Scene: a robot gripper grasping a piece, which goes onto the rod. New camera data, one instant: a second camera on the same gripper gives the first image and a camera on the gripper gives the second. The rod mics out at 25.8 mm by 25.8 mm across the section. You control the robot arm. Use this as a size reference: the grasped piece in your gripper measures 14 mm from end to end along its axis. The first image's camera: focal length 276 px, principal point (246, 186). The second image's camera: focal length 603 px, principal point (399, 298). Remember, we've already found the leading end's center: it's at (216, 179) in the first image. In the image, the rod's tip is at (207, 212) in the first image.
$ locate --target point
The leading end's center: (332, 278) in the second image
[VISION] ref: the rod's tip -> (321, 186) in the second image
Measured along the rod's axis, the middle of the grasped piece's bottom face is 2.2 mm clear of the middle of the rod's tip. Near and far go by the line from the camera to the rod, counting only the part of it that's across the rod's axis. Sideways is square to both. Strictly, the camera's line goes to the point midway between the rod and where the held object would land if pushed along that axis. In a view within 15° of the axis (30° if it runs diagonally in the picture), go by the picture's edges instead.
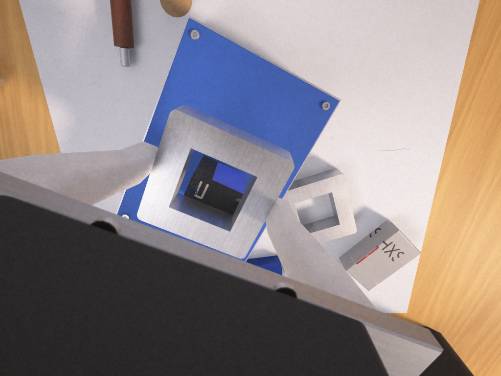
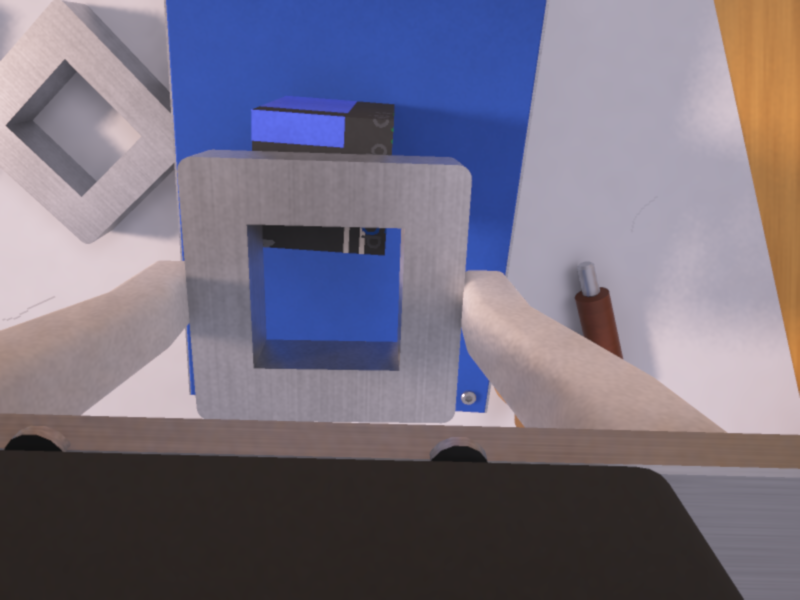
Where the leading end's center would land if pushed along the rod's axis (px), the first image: (217, 177)
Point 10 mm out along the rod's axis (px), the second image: (314, 197)
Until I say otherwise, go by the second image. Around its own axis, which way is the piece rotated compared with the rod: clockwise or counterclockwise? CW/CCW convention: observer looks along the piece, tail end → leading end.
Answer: Counterclockwise
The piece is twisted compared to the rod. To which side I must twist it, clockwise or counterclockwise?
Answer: Clockwise
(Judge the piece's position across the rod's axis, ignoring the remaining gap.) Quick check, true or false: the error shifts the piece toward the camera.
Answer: False
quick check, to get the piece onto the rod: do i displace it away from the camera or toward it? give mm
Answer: toward the camera, 15.7 mm
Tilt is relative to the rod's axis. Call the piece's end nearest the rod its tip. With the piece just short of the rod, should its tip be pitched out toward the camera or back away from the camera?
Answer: Out toward the camera
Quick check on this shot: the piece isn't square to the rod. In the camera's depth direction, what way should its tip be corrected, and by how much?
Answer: Toward the camera, 4°
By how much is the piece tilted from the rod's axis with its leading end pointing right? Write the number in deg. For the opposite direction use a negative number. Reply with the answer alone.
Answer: 0
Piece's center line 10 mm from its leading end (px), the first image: (213, 188)
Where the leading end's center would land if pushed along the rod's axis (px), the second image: (333, 274)
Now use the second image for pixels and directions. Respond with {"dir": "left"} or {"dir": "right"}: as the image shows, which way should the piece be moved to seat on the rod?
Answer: {"dir": "left"}
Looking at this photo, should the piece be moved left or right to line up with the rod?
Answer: It should be moved left.
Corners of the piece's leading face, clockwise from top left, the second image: (199, 149), (461, 157), (446, 389), (216, 386)
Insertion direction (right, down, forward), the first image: [-0.01, -0.36, 0.93]
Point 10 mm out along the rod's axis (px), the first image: (204, 223)
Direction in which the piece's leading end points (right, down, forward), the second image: [-0.03, -0.32, 0.95]
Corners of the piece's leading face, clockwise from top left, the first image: (181, 102), (292, 152), (245, 241), (148, 203)
